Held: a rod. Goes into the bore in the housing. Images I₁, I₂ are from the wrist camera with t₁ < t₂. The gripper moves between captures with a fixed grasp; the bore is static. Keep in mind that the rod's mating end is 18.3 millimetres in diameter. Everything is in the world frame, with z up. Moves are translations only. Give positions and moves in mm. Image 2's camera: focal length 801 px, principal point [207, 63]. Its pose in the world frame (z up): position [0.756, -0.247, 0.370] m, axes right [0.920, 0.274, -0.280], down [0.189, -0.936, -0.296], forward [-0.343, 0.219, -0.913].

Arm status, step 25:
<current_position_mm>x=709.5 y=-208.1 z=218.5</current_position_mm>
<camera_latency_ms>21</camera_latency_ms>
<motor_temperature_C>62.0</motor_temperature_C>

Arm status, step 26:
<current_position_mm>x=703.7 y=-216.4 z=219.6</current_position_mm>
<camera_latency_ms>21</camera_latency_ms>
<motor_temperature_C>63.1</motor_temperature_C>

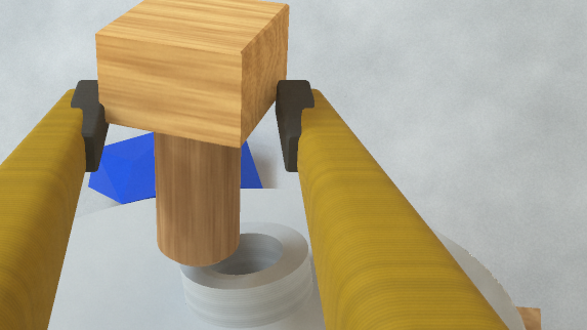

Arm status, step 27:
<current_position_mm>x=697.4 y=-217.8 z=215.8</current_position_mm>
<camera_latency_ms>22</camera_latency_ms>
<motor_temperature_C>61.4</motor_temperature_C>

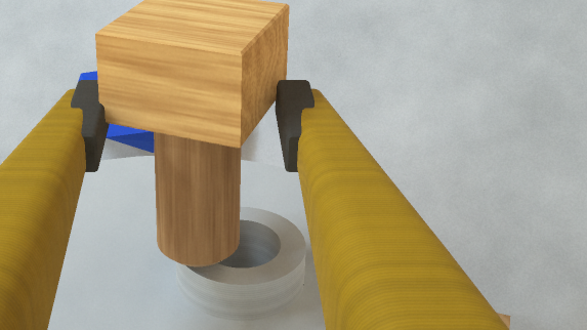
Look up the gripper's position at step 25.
x=709.5 y=-208.1 z=218.5

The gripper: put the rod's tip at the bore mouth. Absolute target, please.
x=704.4 y=-214.3 z=207.9

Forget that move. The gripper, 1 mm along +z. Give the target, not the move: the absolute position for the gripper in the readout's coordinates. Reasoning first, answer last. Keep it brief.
Now at x=697.4 y=-217.8 z=215.8
Move by x=0.0 y=0.0 z=1.0
x: 697.4 + 0.0 = 697.4
y: -217.8 + 0.0 = -217.8
z: 215.8 + 1.0 = 216.8
Final answer: x=697.4 y=-217.8 z=216.8
